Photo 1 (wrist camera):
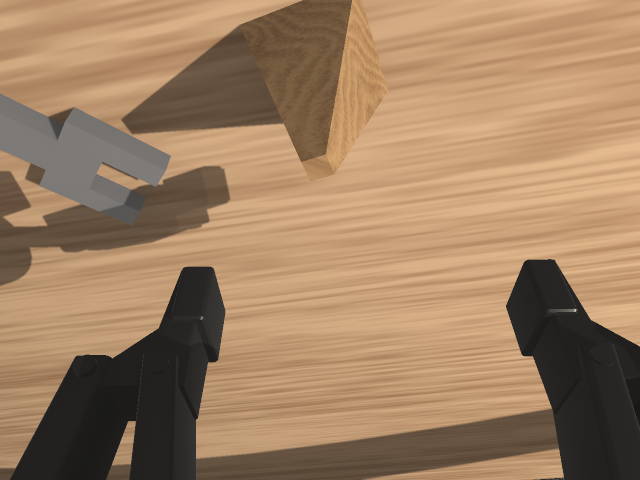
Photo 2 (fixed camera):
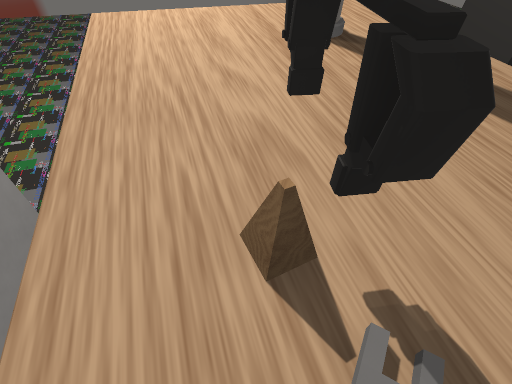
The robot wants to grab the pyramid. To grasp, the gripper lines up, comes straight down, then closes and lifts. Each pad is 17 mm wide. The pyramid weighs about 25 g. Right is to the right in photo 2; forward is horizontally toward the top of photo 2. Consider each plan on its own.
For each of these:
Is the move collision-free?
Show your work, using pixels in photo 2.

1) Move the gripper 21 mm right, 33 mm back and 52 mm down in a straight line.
Path of the gripper's tip: (323, 130) to (351, 240)
Height above the table: 87 mm to 35 mm
Nothing is in the way.
Answer: Yes.

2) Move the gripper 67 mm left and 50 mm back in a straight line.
Path of the gripper's tip: (323, 130) to (177, 198)
Height above the table: 87 mm to 87 mm
Nothing is in the way.
Answer: Yes.
